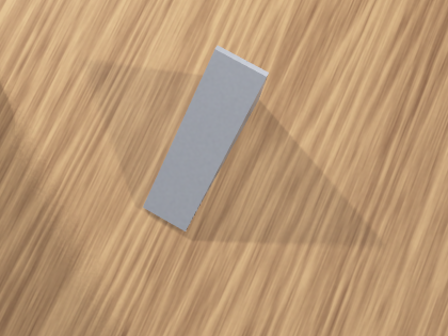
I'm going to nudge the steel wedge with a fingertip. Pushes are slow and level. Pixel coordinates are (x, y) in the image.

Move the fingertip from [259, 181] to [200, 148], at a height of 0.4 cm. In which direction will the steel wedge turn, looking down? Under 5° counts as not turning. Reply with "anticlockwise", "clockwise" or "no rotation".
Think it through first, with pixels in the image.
In the image, it goes mostly left.
The center of mass is at [212, 128]. Projected to the push's height, it's at [213, 132].
The push's line passes below the center of mass.
Pushing left, below the center of mass, turns it clockwise.
Answer: clockwise
